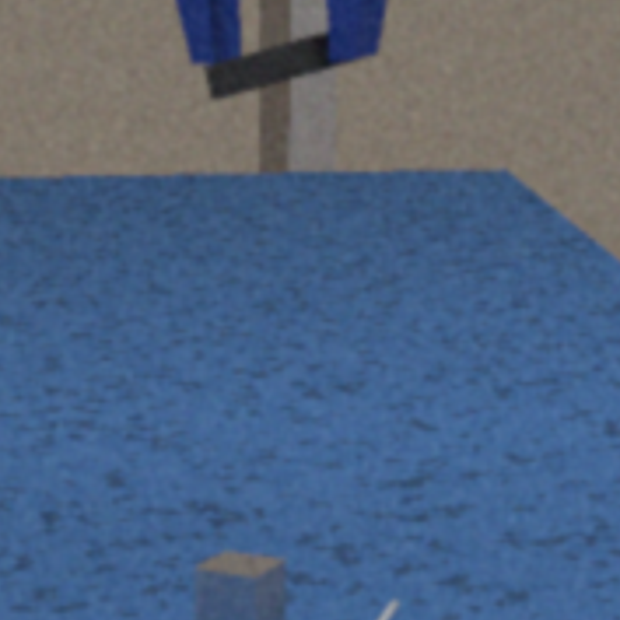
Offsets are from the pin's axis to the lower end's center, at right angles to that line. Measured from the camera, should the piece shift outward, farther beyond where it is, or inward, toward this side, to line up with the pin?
Inward

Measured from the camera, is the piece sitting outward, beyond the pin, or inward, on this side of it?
Outward

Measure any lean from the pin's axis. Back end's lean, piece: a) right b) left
b

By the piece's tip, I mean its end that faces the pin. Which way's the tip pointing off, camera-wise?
Toward the camera.

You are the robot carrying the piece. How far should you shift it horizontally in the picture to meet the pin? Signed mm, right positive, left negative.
-8.4 mm
